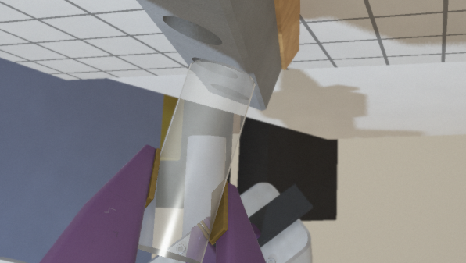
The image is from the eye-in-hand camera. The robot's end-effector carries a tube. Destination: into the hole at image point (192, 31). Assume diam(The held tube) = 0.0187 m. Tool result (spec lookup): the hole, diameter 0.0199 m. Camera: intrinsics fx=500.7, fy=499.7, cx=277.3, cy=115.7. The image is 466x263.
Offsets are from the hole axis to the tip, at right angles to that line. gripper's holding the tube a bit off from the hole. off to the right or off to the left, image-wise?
to the right

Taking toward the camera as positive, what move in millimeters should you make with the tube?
-20.2 mm

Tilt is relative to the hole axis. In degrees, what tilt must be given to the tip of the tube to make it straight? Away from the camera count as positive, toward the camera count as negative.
-6°

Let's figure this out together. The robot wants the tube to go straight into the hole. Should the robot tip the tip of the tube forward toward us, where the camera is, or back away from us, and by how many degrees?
Forward toward us, 6 degrees.

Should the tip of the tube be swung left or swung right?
It should be swung right.

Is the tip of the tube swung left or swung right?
It's swung left.
